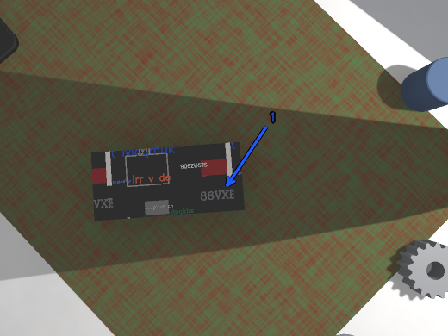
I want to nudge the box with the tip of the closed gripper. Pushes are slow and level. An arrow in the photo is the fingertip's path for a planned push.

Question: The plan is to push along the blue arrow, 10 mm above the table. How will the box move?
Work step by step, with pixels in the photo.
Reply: The push goes from [265, 127] to [227, 185].
In the photo, it goes mostly down.
The center of mass is at [169, 181].
The push's line passes right of the center of mass.
Pushing down, right of the center of mass, turns it clockwise.
Answer: It slides, and turns clockwise by about 20° (seen from above).
